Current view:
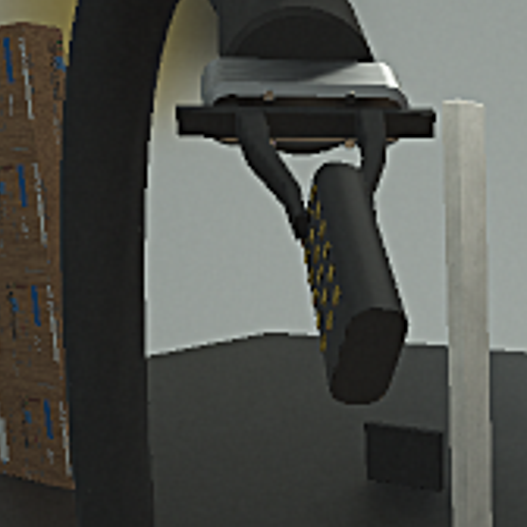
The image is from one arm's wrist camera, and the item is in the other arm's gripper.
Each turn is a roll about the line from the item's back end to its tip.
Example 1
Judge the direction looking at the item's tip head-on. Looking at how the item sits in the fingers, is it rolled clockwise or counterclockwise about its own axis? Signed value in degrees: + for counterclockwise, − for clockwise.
-11
